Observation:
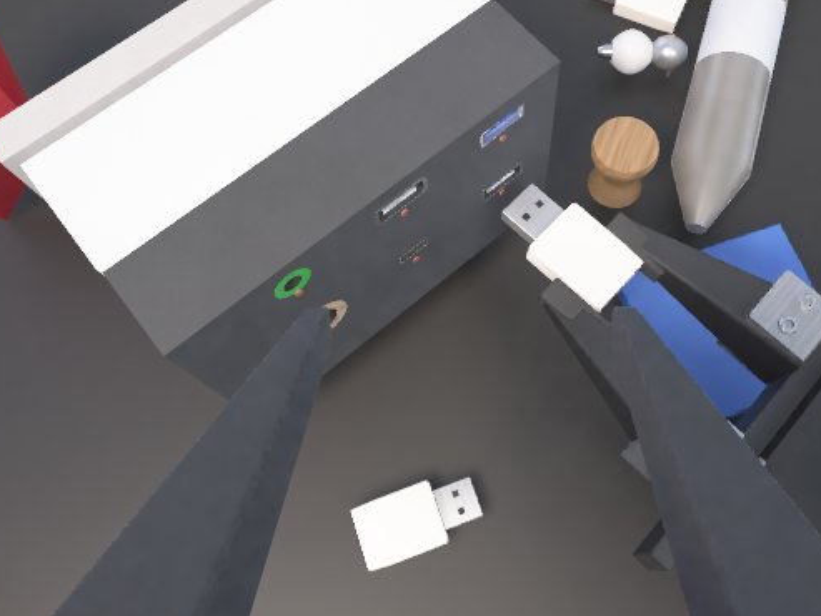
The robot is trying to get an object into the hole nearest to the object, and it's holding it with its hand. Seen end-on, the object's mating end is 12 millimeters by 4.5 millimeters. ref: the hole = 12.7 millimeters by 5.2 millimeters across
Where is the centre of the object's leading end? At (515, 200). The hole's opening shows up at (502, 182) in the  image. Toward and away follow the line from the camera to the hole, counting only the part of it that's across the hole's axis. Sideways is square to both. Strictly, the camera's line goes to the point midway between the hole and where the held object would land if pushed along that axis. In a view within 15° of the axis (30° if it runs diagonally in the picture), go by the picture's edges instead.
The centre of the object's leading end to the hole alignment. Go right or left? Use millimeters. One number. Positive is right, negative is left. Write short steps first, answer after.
Tip at (515, 200), hole at (502, 182)
Gap along the axis ≈ 5.9 mm
Pushed straight in, it lands at (501, 185)
Its miss has a component of 2.6 px left
Scale that way ≈ 3.75 px/mm
Offset = 2.6 / 3.75 = 0.7 mm
Answer: 0.7
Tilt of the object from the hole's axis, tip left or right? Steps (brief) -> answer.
Tip at (515, 200)
30 mm back along its center line: (601, 273)
If it were straight, that would be at (593, 279)
The difference has a component of 9.9 px right
At about 3.9 px/mm, that's 9.9 / 3.9 = 2.5 mm
Its tail end leans asin(2.5 / 30) = 5° that way, so its tip points left
Answer: left
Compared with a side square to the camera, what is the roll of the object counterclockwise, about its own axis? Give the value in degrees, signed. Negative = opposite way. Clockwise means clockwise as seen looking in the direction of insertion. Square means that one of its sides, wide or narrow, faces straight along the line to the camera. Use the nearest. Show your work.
Across its tip, its midline runs from (500, 214) to (530, 186)
Square to the camera, that would run from (501, 217) to (530, 183)
So it's rolled about 24° clockwise
Answer: -24
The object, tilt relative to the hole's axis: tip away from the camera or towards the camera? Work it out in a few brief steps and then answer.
If it were straight, the object would be seen about 71° from end-on
It's seen about 77° from end-on
Its tail end leans 77 - 71 = 6° away from the camera, so its tip points towards the camera
Answer: towards
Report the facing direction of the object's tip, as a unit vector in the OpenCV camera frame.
[-0.73, -0.66, 0.18]
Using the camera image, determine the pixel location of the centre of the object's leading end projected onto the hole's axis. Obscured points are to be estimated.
(516, 197)
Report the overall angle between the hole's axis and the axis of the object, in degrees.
8°
